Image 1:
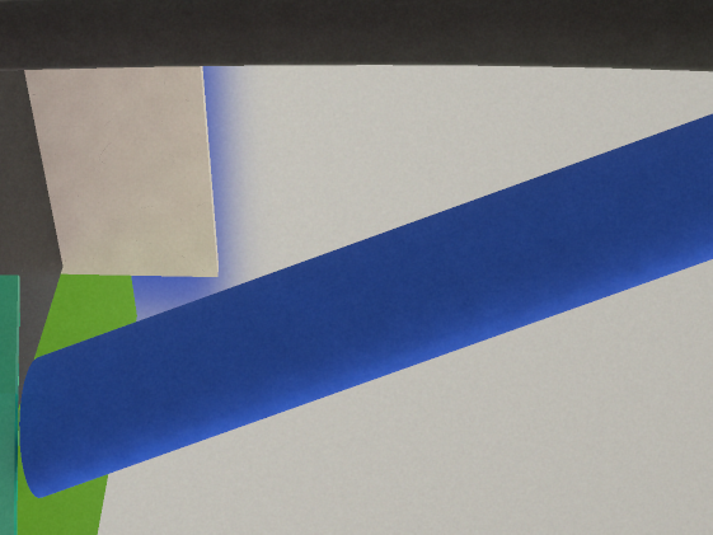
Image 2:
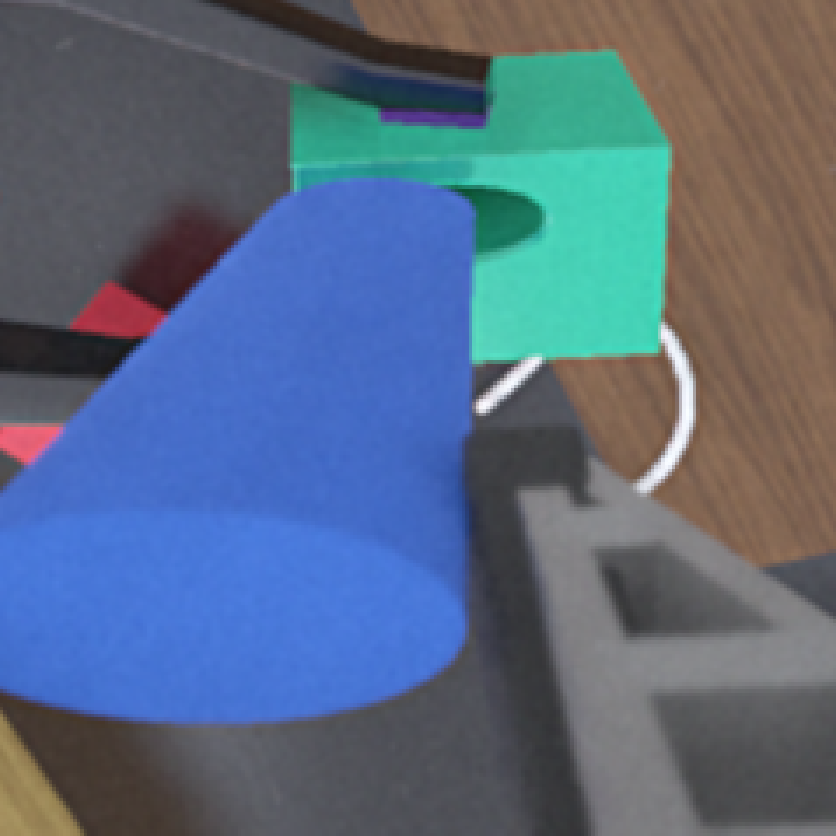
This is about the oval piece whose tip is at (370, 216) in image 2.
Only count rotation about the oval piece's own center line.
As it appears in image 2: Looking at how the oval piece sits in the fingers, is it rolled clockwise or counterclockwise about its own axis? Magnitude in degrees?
clockwise, 1°

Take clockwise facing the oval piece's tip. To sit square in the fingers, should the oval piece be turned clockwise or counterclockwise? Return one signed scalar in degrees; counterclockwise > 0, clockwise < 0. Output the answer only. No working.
-1
